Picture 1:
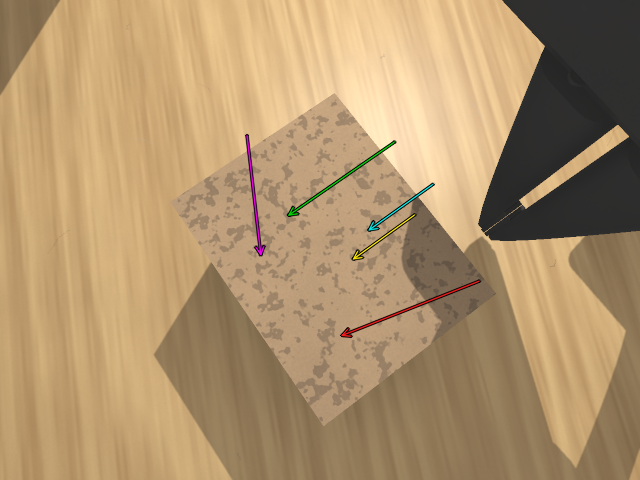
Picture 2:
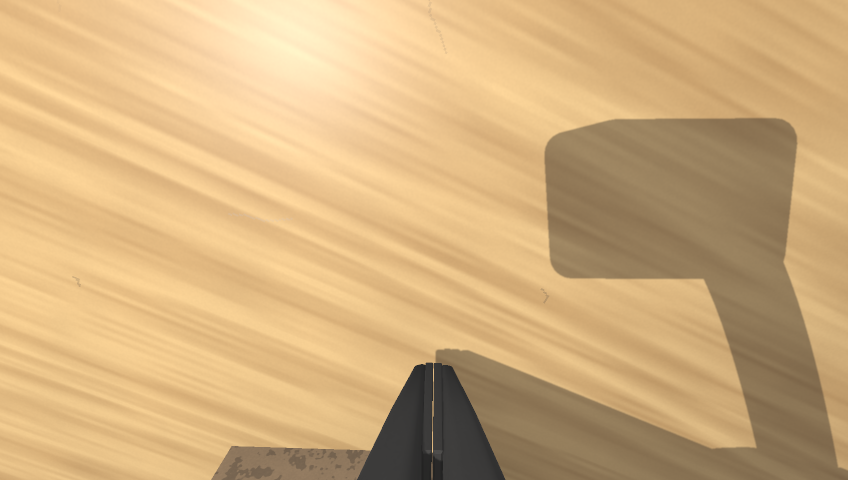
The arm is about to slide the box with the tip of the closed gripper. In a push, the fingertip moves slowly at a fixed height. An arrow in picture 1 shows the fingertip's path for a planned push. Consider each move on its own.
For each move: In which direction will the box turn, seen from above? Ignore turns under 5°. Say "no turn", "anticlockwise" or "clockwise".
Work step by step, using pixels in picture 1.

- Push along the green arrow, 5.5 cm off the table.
Center of mass: (327, 267)
Path: (394, 142) to (289, 215)
Looking along the push, its line passes 2.5 cm right of the center of mass.
Pushing on the right turns it counterclockwise.
Answer: anticlockwise

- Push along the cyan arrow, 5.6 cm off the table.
Center of mass: (327, 267)
Path: (433, 184) to (369, 229)
Looking along the push, its line passes 0.1 cm right of the center of mass.
That leaves almost no lever to turn it.
Answer: no turn

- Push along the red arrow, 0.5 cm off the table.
Center of mass: (327, 267)
Path: (479, 281) to (342, 335)
Looking along the push, its line passes 2.8 cm left of the center of mass.
Pushing on the left turns it clockwise.
Answer: clockwise
